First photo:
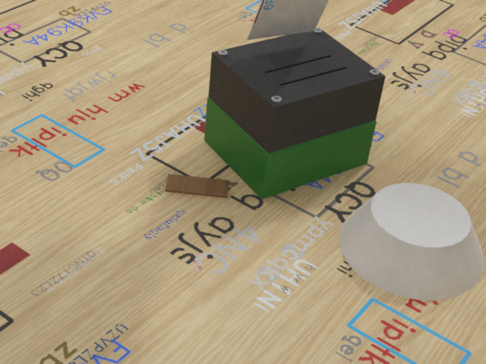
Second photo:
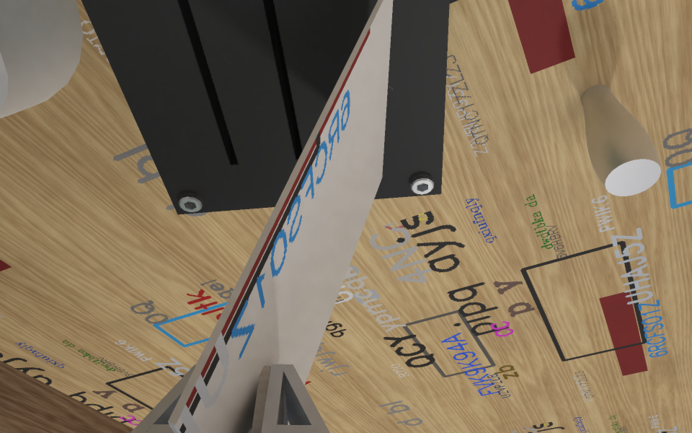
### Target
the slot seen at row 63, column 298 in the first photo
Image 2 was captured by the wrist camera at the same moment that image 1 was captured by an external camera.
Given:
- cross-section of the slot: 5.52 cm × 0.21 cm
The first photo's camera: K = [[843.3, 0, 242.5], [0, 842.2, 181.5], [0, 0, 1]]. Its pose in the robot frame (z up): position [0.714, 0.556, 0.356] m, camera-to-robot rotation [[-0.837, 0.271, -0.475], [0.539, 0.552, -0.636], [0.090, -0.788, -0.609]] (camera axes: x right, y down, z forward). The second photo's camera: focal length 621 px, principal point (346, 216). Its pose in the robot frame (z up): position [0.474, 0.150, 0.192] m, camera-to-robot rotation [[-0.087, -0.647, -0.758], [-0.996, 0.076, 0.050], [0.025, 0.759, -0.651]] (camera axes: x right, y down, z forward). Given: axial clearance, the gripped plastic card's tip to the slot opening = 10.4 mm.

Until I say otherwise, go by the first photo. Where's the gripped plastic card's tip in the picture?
(281, 35)

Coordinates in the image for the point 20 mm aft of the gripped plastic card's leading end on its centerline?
(290, 14)

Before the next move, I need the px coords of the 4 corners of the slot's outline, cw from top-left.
(264, 71), (329, 55), (331, 56), (266, 73)

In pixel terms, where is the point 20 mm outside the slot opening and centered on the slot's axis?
(302, 37)

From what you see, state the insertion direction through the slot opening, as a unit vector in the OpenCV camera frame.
[-0.09, 0.79, 0.61]

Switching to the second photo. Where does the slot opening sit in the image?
(282, 72)

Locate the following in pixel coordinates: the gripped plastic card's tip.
(385, 92)

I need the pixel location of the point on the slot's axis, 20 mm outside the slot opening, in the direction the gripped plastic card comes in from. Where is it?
(278, 131)

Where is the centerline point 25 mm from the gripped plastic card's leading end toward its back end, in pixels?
(351, 174)

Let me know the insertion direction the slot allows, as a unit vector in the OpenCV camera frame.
[-0.03, -0.76, 0.65]

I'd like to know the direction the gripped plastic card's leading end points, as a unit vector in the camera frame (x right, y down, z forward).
[0.30, -0.75, 0.59]

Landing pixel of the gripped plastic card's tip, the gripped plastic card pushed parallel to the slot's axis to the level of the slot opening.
(382, 63)

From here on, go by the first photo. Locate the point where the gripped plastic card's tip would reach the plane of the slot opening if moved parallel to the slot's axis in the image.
(279, 48)

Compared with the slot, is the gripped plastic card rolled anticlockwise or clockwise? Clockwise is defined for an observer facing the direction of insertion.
Clockwise

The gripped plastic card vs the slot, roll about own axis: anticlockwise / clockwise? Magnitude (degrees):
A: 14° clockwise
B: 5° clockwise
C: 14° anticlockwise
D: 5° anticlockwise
B

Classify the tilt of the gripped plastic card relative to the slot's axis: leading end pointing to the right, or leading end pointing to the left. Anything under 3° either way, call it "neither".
Left

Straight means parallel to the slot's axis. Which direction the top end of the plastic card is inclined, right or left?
It is inclined to the right.

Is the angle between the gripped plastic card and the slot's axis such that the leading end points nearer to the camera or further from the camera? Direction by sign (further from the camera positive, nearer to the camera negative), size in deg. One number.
+15

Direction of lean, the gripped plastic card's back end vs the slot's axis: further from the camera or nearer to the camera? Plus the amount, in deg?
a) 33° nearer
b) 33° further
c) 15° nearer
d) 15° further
c

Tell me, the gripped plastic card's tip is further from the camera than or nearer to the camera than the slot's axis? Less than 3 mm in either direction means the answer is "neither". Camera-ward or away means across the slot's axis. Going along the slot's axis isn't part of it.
Further

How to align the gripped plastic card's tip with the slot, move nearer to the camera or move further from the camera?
Nearer
